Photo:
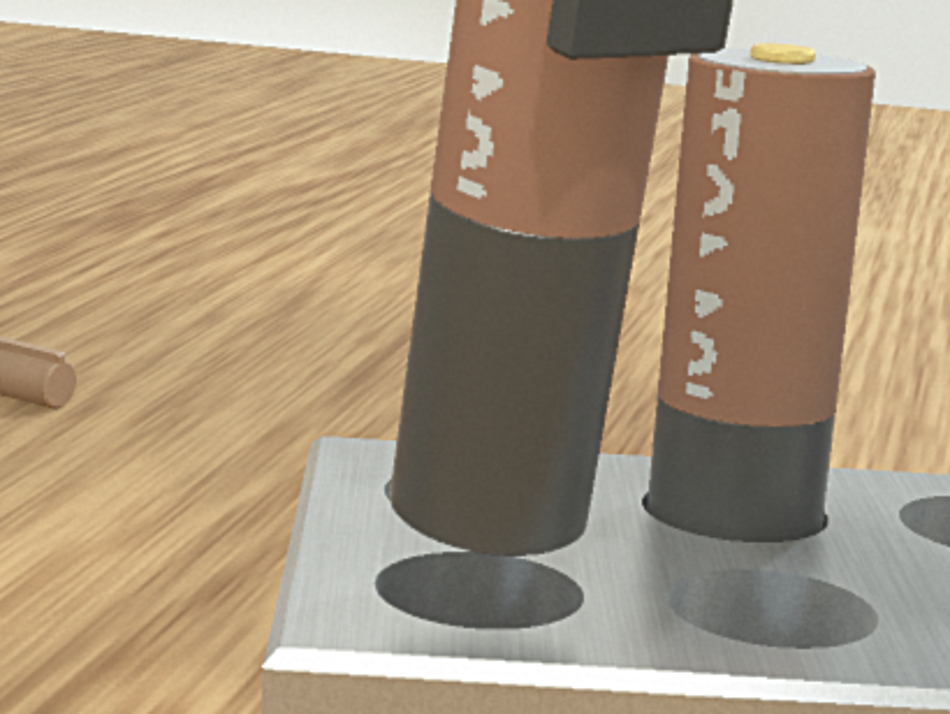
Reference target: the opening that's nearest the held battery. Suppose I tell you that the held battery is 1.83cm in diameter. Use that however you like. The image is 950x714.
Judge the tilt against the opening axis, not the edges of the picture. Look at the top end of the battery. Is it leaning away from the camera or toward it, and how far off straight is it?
Toward the camera, 6.7 degrees

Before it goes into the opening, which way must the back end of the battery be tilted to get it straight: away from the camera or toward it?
The back end must be tilted 6.7° away from the camera.

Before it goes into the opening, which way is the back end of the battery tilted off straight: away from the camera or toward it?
The back end is tilted 6.7° toward the camera.

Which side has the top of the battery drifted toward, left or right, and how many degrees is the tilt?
Right, 4.2°

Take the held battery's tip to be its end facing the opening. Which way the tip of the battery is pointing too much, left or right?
It points too much to the left.

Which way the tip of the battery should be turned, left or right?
It should be turned to the right.
